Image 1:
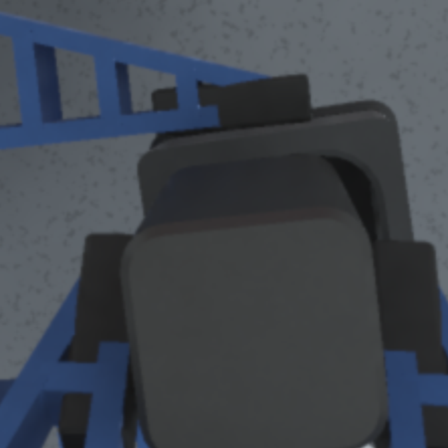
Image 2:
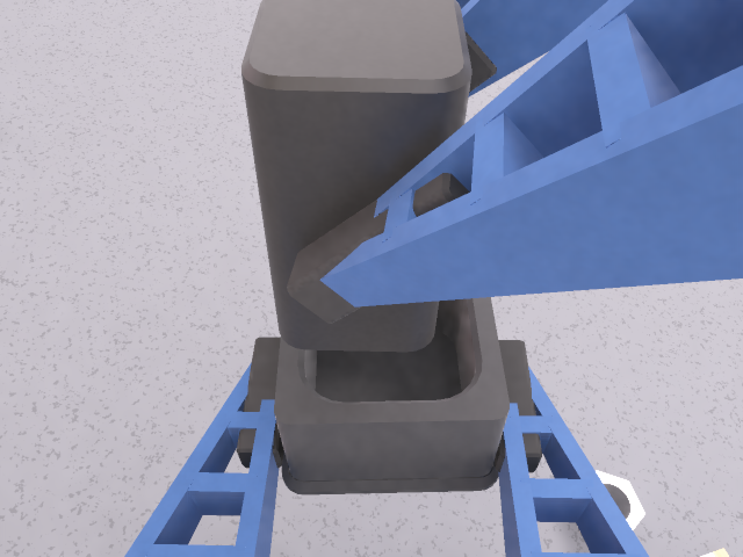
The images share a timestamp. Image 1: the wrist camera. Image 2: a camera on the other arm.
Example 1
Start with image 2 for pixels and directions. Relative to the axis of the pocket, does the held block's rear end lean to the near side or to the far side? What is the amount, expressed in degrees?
2 degrees to the far side

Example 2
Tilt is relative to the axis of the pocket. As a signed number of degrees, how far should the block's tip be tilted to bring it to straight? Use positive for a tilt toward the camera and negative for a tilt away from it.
-2°

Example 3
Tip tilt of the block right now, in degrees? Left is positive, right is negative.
+2°

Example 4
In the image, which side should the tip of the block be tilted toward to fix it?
Right

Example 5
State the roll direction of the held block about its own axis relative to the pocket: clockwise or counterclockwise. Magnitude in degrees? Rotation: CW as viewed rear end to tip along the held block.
2 degrees clockwise

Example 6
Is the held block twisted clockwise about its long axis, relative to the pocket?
Yes

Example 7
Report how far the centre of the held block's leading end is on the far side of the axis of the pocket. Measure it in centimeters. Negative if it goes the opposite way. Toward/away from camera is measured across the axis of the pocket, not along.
-0.24

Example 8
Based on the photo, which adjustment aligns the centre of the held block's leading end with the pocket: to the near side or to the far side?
Far side

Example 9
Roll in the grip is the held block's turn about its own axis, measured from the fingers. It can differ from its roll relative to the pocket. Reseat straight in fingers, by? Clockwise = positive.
+8°

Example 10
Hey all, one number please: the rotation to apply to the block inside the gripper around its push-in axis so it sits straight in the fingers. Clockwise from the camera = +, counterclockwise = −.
8°

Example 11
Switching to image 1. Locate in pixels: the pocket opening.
(282, 264)

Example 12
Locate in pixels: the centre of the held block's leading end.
(256, 246)

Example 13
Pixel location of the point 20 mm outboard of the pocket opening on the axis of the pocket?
(278, 295)

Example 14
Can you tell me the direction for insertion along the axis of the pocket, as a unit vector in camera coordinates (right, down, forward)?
[0.10, -0.06, 0.99]

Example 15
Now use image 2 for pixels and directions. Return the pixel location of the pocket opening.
(388, 325)

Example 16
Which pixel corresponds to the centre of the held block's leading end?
(358, 294)

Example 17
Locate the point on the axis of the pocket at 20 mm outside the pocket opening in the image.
(388, 242)

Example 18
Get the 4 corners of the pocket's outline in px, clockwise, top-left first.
(309, 265), (461, 262), (481, 395), (301, 400)

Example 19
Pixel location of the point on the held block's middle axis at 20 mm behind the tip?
(358, 192)

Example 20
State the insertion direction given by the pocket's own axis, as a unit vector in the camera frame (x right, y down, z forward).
[0.02, 0.65, 0.76]

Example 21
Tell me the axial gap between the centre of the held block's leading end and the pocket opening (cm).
1.12

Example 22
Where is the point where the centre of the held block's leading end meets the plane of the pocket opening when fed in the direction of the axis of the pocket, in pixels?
(360, 337)

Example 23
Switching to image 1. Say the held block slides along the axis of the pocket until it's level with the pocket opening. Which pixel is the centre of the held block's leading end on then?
(260, 232)
